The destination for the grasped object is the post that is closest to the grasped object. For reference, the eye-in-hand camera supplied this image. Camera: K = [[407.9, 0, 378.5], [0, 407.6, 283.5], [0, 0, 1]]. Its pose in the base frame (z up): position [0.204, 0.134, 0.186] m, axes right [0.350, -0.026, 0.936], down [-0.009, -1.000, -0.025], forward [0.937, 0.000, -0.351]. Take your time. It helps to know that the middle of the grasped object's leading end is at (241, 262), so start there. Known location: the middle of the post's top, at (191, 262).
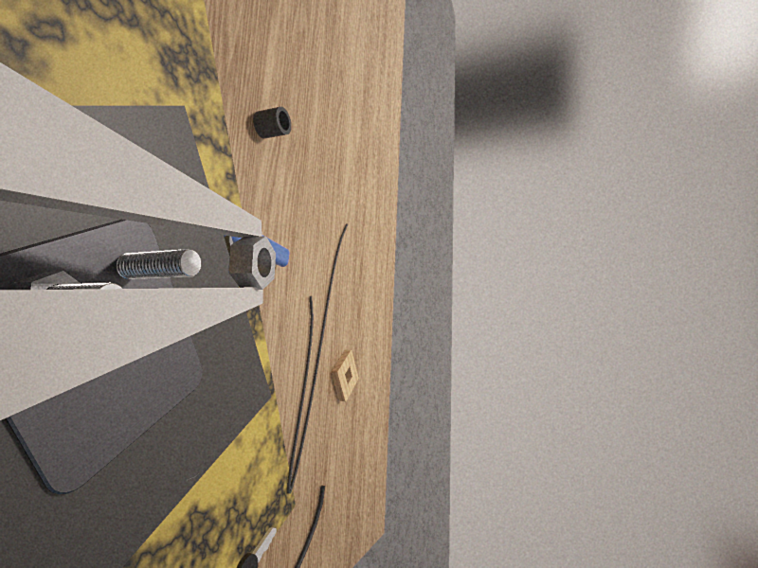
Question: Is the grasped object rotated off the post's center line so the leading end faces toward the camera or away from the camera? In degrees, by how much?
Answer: 9° toward

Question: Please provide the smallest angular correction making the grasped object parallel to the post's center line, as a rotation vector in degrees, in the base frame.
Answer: [-2, -9, 0]

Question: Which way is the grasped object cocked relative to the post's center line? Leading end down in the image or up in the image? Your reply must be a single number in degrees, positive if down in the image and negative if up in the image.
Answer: -3

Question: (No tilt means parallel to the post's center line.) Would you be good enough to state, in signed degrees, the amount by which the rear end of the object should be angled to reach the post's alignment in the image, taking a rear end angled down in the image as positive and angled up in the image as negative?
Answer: -3°

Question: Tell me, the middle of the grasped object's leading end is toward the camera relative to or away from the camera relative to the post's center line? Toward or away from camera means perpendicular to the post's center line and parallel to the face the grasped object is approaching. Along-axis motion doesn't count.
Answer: Away

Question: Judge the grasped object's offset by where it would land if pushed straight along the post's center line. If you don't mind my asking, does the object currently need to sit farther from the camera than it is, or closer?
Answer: closer

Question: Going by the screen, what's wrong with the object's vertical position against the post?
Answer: It's low

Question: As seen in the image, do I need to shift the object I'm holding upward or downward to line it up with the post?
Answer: upward

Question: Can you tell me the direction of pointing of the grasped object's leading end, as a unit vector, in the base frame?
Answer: [-0.15, 0.04, -0.99]

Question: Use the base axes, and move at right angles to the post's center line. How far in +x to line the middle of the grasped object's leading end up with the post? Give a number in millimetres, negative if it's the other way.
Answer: -4.3

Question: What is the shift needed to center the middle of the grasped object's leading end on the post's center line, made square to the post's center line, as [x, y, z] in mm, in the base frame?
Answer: [-4.3, 0.5, 0.0]

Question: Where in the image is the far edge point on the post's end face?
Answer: (201, 262)

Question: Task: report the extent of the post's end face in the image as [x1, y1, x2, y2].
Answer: [180, 249, 201, 276]

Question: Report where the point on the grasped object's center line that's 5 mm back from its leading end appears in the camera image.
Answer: (255, 262)

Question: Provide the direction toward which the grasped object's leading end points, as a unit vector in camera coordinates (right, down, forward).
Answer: [-0.98, -0.02, 0.20]

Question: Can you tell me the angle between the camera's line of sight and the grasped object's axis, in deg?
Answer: 60

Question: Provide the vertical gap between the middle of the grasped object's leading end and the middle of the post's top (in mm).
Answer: 18.2

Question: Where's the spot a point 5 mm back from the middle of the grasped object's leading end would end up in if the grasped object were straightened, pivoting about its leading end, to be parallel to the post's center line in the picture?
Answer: (253, 261)

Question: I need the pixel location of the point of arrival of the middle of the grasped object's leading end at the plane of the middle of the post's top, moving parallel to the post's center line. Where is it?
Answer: (200, 264)

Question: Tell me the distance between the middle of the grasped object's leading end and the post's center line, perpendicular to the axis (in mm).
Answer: 4.4
